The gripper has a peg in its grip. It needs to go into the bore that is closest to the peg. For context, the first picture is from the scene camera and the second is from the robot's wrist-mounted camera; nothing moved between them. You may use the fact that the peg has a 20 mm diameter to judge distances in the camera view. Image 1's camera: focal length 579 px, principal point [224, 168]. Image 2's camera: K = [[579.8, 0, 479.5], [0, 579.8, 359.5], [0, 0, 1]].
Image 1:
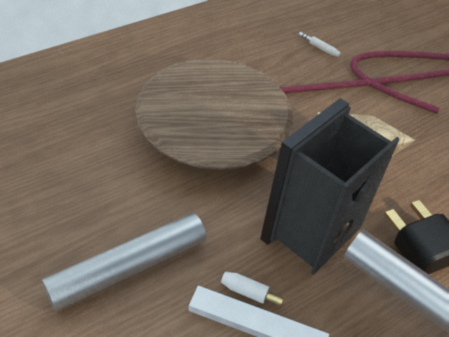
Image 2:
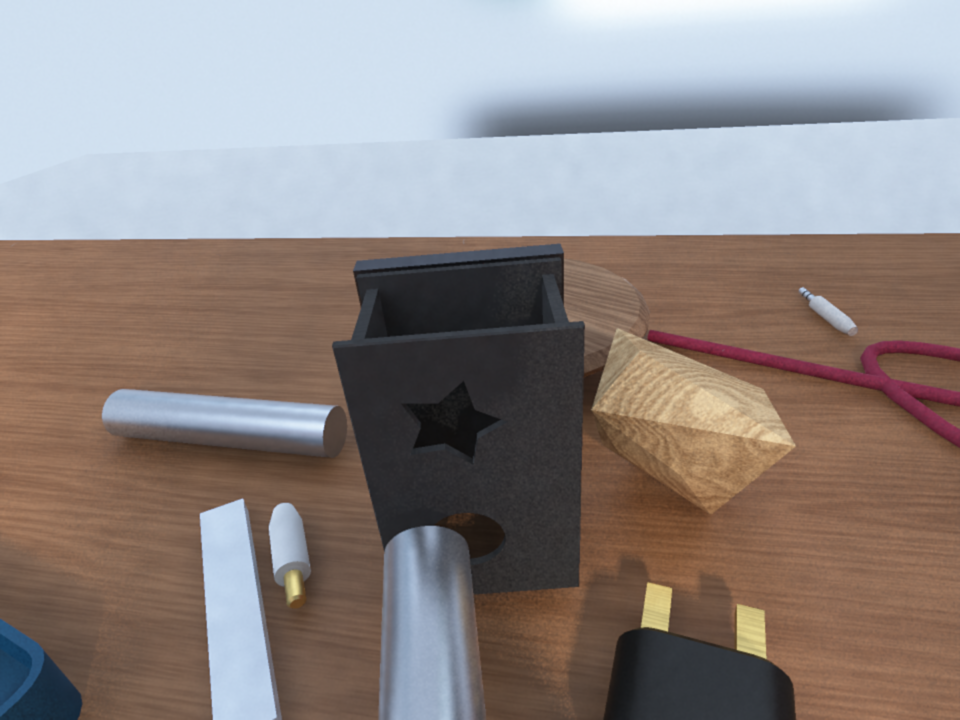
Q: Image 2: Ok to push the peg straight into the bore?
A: Not yet. Swing the peg's tail end 5° left and 3° closer to the camera, pivoting on its leading end. Move the peg 10 mm right and 8 mm farther from the camera. Then slide it straight in.
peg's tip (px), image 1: [353, 243]
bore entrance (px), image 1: [343, 232]
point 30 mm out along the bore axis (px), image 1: [384, 263]
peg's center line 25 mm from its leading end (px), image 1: [390, 269]
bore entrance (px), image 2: [466, 540]
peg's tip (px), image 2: [426, 553]
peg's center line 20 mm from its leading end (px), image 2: [429, 634]
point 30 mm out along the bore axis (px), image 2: [467, 649]
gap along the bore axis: 11 mm
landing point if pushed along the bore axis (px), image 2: [428, 517]
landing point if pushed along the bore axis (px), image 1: [338, 232]
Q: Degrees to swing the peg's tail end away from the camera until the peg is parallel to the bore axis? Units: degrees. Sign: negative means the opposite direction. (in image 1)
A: -5
